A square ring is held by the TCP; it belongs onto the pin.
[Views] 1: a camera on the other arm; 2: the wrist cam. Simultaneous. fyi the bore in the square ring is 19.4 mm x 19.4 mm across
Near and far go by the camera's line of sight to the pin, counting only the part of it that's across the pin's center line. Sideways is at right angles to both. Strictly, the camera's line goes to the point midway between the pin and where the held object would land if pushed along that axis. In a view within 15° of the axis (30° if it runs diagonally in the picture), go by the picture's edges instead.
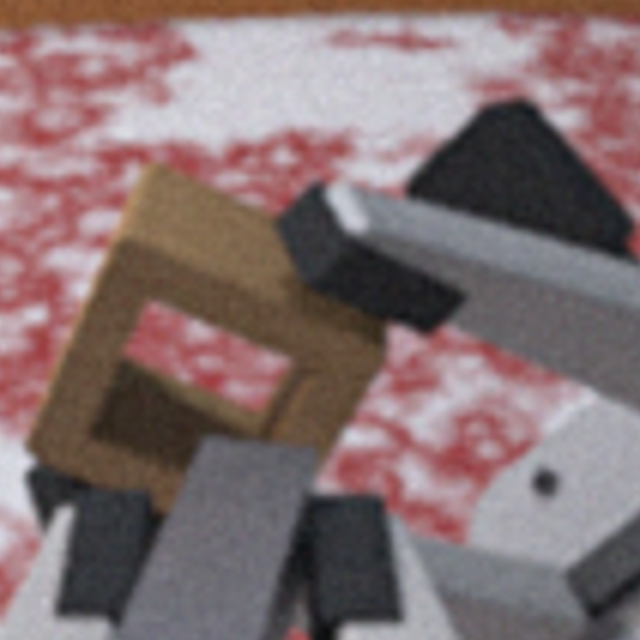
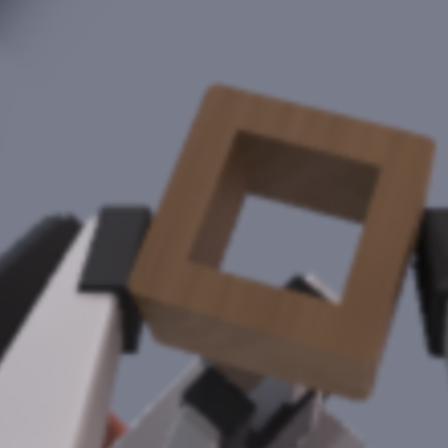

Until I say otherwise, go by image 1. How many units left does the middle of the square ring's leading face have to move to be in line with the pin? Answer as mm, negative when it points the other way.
-9
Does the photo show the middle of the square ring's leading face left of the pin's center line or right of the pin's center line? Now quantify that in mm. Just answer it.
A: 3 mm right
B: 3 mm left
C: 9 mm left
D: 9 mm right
C
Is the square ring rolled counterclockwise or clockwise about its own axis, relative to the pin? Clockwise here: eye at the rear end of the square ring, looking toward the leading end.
Counterclockwise
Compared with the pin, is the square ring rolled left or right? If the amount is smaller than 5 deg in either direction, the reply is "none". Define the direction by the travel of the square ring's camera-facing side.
Right
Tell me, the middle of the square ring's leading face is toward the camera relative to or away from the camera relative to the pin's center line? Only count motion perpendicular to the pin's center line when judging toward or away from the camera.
Away
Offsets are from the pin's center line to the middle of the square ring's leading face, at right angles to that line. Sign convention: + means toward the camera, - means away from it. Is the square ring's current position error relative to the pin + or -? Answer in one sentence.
The error is -.
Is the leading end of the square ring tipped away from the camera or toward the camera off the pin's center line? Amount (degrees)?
5 deg away
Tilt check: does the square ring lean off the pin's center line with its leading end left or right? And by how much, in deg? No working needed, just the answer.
6 deg right
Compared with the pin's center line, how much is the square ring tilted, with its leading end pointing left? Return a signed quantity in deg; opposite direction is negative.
-6
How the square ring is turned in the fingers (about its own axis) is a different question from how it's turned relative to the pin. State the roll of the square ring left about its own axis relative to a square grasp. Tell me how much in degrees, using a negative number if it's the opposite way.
17
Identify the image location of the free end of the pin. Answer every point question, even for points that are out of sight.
(259, 492)
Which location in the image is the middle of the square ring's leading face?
(198, 405)
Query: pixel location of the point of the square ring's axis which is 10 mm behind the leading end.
(209, 357)
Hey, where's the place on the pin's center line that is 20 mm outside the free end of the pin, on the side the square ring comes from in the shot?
(291, 403)
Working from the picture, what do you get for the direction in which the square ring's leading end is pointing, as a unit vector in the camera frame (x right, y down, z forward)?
[-0.09, 0.59, -0.80]
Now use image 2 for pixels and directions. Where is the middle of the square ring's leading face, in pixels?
(291, 271)
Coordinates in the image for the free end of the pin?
(245, 346)
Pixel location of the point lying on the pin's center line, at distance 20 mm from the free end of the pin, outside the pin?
(240, 318)
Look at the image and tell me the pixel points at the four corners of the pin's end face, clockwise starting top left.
(242, 297), (295, 343), (248, 396), (195, 349)
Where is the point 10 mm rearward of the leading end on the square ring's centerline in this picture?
(288, 241)
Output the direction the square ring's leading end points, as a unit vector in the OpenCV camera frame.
[0.01, 0.45, 0.89]
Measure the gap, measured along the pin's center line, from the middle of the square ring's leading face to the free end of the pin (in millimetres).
18
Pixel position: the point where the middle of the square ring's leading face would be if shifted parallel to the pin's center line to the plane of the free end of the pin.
(290, 301)
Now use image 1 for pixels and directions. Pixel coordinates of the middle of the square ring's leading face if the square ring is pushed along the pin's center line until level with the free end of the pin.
(159, 486)
